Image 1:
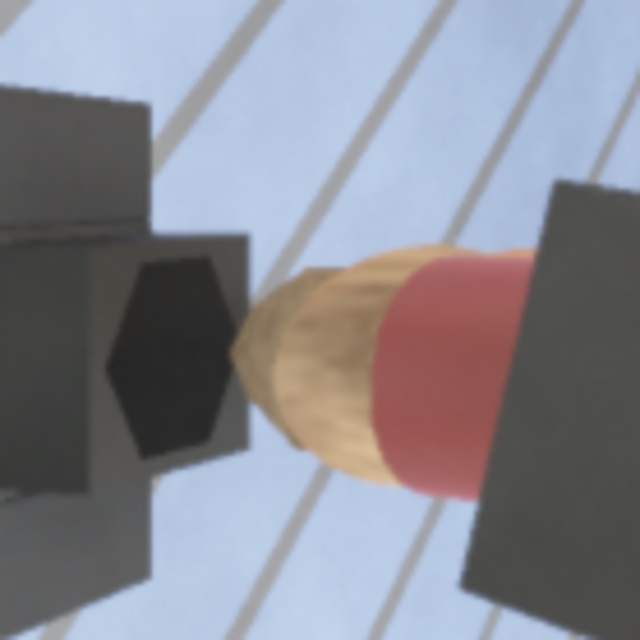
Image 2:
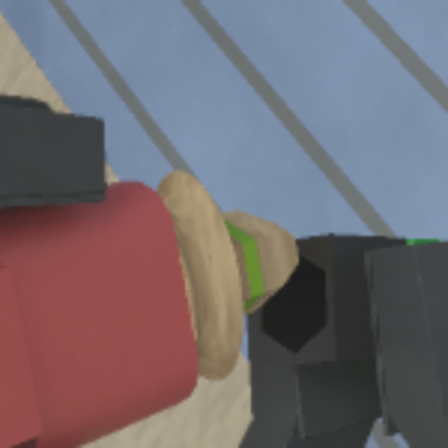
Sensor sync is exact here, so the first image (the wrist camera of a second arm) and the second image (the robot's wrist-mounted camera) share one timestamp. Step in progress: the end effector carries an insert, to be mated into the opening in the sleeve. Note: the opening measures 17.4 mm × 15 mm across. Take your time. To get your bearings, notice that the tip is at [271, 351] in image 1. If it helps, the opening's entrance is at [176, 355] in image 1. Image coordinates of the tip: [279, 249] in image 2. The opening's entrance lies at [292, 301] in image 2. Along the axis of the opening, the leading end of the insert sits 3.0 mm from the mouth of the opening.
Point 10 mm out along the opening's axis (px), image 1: [289, 359]
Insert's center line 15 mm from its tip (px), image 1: [406, 362]
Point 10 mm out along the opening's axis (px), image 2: [246, 301]
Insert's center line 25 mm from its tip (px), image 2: [160, 288]
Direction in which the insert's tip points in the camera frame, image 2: [0.51, -0.18, 0.84]
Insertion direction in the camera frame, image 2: [0.55, 0.08, 0.83]
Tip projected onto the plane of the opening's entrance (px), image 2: [292, 249]
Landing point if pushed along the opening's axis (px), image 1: [240, 350]
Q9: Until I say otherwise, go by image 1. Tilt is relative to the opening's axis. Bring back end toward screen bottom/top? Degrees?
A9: Toward screen top, 2.0°
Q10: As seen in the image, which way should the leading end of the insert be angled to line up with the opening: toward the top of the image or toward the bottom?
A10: bottom
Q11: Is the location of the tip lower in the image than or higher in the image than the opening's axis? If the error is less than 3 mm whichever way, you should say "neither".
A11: neither
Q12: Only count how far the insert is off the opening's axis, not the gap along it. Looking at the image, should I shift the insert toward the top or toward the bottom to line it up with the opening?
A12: Shift it toward the bottom of the image.
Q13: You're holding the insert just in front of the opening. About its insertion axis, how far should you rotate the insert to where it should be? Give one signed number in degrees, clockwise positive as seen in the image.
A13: -5.1°
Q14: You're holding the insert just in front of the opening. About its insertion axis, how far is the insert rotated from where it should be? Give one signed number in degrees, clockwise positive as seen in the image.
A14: +5.1°
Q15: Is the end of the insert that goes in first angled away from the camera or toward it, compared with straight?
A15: away
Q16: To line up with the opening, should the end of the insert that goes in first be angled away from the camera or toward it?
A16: toward
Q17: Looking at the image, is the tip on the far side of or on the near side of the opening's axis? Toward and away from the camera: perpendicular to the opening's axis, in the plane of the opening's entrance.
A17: Far side
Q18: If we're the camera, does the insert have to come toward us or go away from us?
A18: toward us
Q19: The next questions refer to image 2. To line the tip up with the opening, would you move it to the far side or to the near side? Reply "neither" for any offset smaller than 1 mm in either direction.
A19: neither
